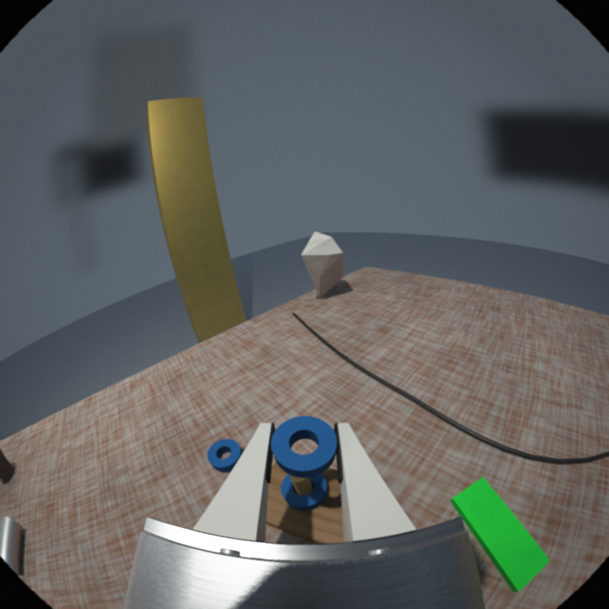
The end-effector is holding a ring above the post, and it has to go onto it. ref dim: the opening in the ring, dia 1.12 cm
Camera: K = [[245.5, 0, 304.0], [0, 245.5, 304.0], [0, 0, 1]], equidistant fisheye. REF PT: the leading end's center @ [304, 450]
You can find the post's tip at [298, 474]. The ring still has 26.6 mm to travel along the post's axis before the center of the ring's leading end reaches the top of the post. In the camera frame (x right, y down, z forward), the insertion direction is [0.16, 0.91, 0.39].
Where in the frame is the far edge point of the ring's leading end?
[296, 427]

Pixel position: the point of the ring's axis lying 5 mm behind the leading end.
[304, 445]

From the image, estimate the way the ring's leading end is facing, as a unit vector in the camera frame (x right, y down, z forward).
[0.06, 0.87, 0.49]

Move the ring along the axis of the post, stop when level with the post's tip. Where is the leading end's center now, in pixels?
[313, 478]

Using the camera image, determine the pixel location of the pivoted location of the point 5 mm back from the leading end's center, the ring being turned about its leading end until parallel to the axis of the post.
[302, 444]

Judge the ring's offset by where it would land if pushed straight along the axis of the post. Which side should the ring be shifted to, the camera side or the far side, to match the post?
The far side, 4.9 mm.

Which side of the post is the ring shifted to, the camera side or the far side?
The camera side, 4.9 mm.

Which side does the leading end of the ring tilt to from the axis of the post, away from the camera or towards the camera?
Away

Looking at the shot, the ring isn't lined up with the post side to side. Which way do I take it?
Left

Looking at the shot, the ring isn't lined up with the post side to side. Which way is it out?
Right

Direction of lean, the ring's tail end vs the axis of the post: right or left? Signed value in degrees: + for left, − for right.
-3.6
